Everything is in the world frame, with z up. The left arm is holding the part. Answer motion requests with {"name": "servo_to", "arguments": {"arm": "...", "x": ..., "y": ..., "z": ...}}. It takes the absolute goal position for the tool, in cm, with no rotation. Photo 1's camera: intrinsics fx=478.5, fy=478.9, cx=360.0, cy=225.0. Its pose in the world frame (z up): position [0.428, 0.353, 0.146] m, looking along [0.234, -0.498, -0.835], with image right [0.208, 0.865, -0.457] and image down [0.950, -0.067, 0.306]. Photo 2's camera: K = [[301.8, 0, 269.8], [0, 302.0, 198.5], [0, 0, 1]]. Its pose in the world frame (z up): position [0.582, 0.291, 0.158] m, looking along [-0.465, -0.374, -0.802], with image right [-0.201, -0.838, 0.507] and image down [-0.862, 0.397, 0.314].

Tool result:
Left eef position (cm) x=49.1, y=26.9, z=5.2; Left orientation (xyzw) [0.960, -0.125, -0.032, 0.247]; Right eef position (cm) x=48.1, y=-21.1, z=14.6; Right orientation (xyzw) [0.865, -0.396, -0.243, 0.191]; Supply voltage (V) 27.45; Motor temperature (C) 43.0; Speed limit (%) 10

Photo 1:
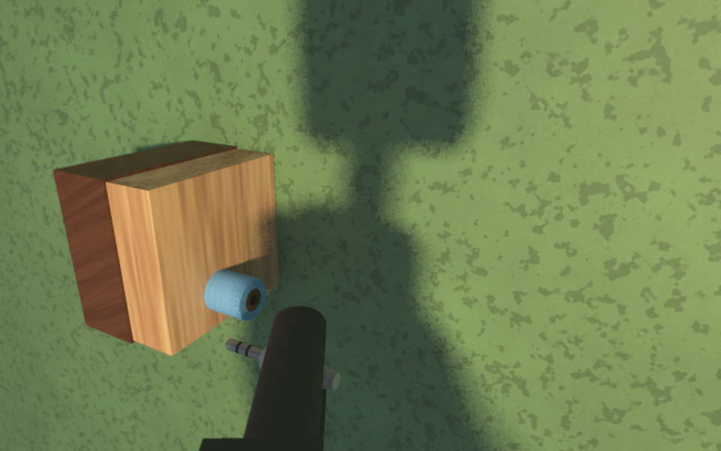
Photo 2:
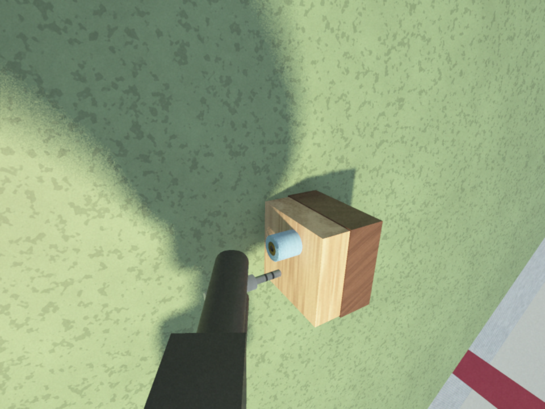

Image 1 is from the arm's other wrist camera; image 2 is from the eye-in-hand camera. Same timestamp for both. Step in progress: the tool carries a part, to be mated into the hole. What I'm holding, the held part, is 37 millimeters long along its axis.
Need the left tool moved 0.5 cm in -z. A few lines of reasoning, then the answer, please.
Now at x=49.1, y=26.9, z=5.2
Move by x=0.0, y=0.0, z=-0.5
x: 49.1 + 0.0 = 49.1
y: 26.9 + 0.0 = 26.9
z: 5.2 - 0.5 = 4.7
Final answer: {"name": "servo_to", "arguments": {"arm": "left", "x": 49.1, "y": 26.9, "z": 4.7}}
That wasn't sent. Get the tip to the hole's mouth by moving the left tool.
{"name": "servo_to", "arguments": {"arm": "left", "x": 48.8, "y": 26.1, "z": 3.0}}
